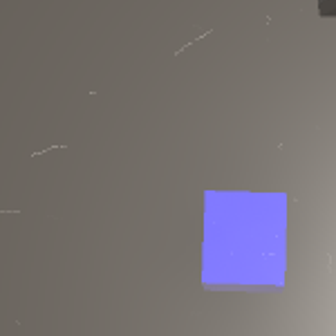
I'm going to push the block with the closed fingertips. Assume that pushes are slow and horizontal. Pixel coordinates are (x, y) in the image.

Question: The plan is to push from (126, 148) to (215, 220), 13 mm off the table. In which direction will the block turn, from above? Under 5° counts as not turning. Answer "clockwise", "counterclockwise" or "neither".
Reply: clockwise
